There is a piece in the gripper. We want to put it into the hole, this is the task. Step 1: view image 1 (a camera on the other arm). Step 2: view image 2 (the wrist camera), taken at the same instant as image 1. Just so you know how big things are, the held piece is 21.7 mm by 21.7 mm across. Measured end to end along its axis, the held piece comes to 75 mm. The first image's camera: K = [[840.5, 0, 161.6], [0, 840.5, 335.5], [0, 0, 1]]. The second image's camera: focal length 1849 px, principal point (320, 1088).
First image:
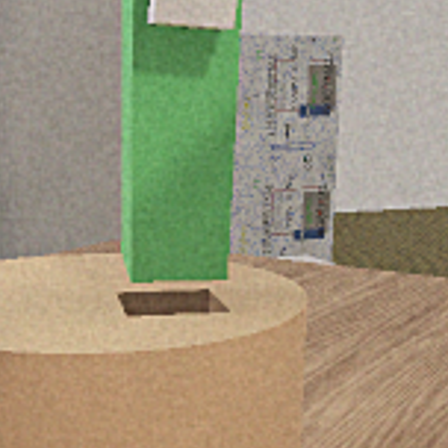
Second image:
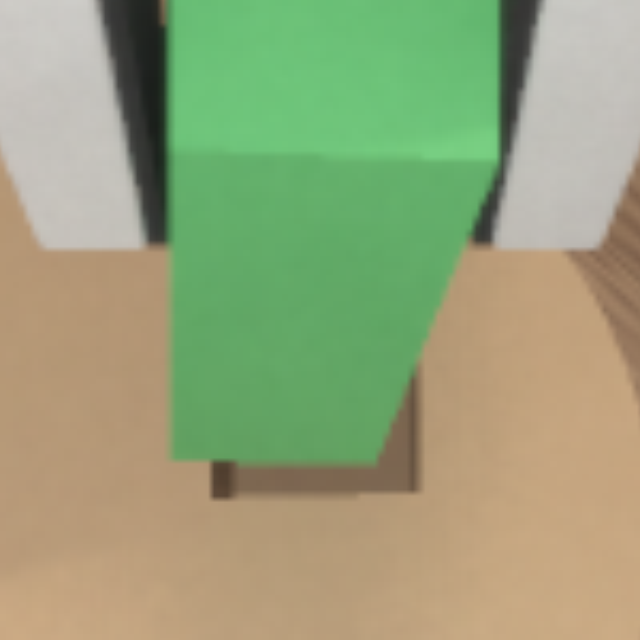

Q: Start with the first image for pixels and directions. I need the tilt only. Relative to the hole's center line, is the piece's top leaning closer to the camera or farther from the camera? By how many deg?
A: 6° closer

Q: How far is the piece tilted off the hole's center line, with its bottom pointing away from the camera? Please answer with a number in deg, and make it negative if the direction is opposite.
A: 6

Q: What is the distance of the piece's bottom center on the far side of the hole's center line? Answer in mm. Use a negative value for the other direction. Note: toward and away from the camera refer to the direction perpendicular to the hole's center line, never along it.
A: 4

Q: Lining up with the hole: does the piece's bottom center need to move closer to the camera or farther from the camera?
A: Closer

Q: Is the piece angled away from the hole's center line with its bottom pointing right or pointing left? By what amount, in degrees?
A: 1° left

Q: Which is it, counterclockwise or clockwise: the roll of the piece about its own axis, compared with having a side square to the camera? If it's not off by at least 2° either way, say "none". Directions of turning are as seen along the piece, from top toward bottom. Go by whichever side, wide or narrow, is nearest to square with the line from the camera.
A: Counterclockwise

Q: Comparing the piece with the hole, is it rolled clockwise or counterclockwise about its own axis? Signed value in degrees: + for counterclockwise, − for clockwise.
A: -1

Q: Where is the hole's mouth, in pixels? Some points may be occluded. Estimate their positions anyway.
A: (170, 302)

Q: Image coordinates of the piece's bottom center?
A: (172, 266)

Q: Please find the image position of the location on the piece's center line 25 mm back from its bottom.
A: (175, 158)

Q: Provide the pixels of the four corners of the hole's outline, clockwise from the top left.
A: (116, 292), (209, 289), (231, 312), (126, 316)

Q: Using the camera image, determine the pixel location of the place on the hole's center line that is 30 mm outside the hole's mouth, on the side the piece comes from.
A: (170, 169)

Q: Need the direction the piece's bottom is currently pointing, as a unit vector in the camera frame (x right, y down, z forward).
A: [-0.02, 0.93, 0.38]

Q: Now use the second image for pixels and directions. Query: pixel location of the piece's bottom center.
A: (272, 358)

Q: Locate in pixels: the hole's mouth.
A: (314, 388)

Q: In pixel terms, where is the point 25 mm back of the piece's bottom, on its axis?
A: (287, 270)

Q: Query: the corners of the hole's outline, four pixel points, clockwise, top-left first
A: (207, 282), (417, 276), (420, 492), (211, 498)

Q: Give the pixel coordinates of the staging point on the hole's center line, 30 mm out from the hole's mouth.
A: (303, 292)

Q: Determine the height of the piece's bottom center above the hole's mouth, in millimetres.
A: 7

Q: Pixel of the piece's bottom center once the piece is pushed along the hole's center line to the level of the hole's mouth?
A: (276, 379)

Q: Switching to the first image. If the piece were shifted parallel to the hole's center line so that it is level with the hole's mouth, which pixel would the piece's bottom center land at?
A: (172, 297)

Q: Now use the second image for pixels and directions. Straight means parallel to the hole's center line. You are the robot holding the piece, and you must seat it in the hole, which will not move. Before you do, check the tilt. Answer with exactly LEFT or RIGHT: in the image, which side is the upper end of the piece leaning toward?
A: RIGHT

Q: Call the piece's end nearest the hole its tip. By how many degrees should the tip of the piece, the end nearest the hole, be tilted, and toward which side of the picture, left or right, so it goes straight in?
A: 6° to the right
